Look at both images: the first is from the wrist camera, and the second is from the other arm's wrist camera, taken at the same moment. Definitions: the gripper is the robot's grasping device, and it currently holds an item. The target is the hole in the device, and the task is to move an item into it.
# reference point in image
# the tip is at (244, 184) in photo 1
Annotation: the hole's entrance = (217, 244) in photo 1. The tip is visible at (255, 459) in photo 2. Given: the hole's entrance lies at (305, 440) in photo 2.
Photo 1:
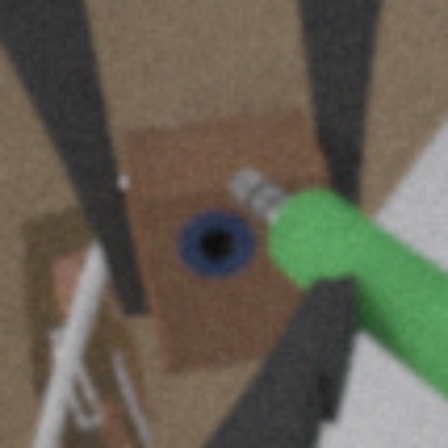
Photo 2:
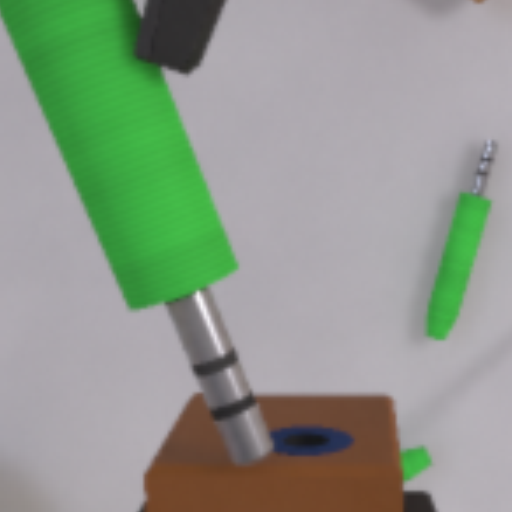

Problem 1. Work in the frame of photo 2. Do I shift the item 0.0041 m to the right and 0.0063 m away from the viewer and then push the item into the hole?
No. Swing the item's tail end 19.8° to the right, pivoting on its tip. Then make that move, and guide it straight in.
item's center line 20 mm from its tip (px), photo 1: (342, 257)
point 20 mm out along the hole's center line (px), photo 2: (302, 192)
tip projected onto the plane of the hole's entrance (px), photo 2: (255, 466)
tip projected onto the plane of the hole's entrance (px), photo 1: (243, 182)
